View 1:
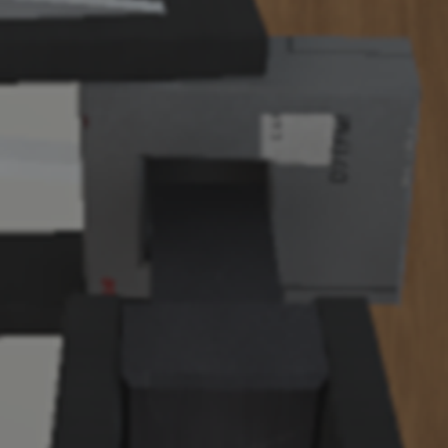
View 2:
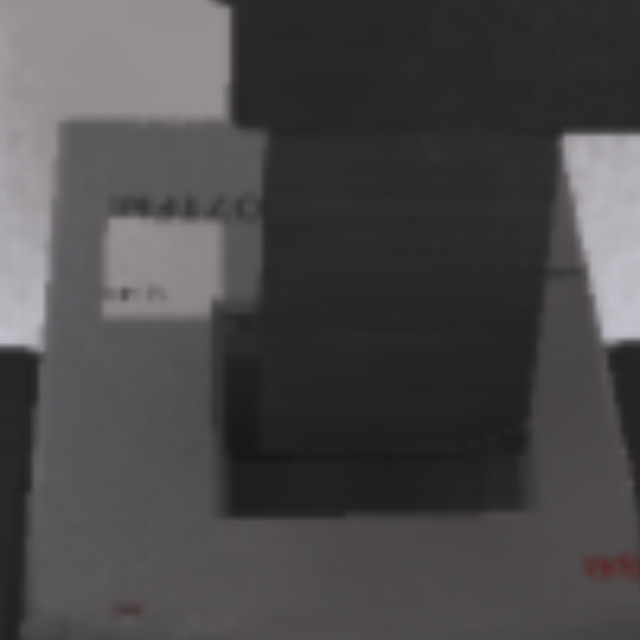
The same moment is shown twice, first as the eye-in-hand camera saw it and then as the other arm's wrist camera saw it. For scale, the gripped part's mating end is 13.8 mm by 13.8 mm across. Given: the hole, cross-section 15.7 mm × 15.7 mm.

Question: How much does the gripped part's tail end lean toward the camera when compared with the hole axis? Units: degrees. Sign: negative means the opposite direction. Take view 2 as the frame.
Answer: -5.1
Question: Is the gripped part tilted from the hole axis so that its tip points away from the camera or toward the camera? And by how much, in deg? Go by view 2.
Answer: 5.1° toward
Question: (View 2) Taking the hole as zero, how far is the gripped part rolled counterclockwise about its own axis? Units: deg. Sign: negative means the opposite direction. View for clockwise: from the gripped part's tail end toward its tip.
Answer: -1.7
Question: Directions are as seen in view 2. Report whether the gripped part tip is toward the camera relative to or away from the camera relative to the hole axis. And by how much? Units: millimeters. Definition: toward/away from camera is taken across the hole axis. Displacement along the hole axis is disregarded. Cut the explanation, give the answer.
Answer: 0.4 mm away
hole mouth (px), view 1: [204, 215]
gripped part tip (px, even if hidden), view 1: [206, 226]
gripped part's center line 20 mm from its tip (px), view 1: [212, 322]
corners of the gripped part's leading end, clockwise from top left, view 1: [158, 184], [258, 185], [253, 267], [156, 266]
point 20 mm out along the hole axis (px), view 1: [194, 308]
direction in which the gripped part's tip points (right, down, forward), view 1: [0.01, -0.35, 0.94]
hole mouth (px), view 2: [369, 401]
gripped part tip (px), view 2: [386, 381]
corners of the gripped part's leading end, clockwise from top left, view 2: [273, 310], [489, 312], [508, 455], [273, 454]
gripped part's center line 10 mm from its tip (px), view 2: [396, 235]
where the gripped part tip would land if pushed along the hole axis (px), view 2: [385, 396]
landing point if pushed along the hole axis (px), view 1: [207, 221]
